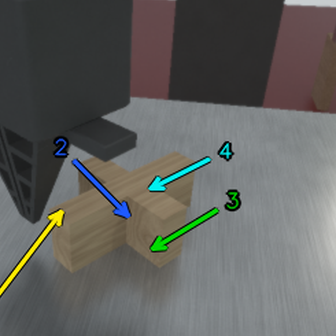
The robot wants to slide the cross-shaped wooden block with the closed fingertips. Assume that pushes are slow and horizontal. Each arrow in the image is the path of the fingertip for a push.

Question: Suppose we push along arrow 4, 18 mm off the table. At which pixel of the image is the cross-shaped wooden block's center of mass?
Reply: [127, 207]

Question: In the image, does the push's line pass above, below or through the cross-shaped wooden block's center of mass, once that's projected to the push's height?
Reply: Through it

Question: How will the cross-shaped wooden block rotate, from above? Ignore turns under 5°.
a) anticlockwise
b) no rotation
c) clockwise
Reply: b
